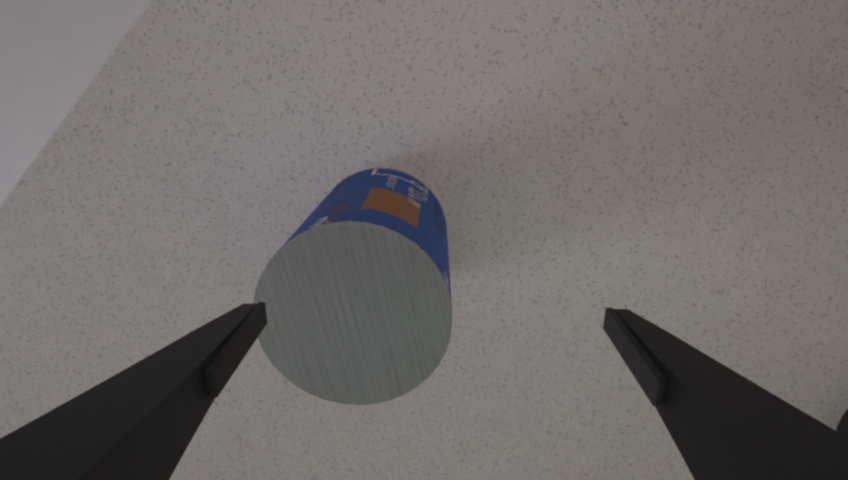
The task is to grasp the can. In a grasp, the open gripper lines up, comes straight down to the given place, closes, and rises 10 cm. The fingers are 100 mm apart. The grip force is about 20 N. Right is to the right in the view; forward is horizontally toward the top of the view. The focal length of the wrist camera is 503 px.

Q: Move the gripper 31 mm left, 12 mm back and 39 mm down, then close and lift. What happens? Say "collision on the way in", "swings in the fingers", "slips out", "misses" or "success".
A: success
